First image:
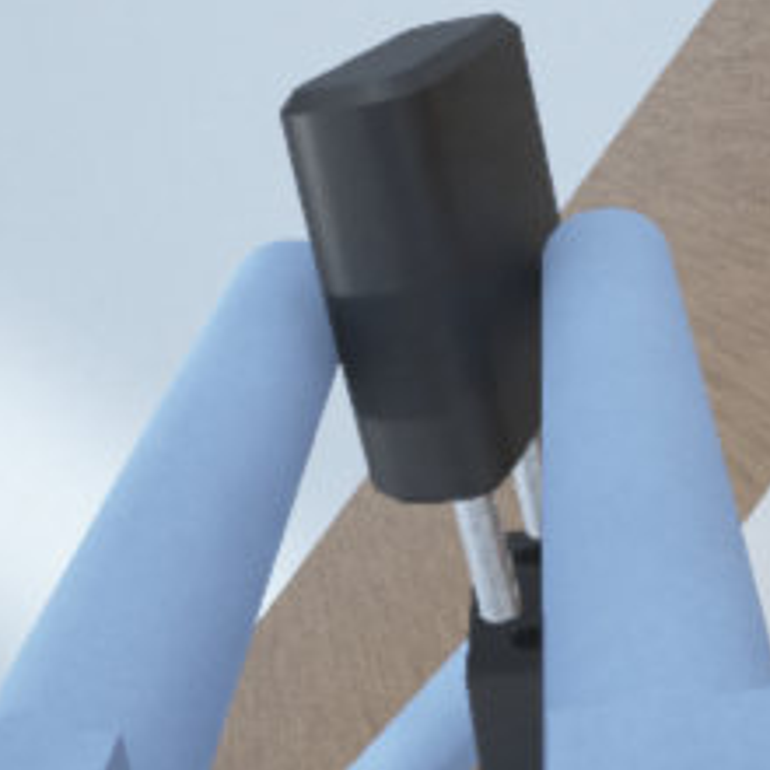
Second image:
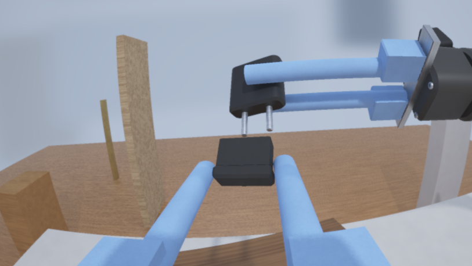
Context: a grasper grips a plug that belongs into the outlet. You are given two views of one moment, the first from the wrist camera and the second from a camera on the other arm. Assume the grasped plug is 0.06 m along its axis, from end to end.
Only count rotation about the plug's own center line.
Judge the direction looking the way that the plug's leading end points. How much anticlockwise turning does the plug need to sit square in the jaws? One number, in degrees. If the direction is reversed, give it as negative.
+14
